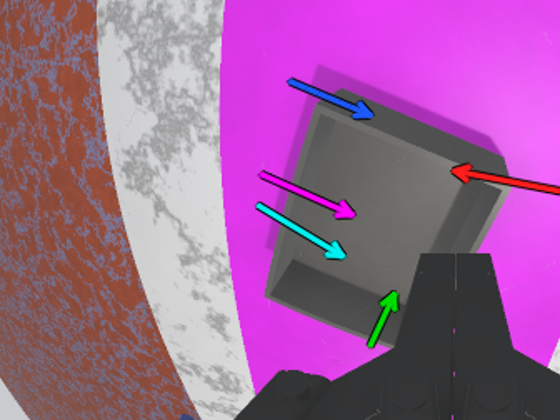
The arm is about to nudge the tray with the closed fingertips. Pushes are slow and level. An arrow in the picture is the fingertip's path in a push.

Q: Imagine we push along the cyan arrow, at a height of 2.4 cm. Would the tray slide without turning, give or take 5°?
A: No
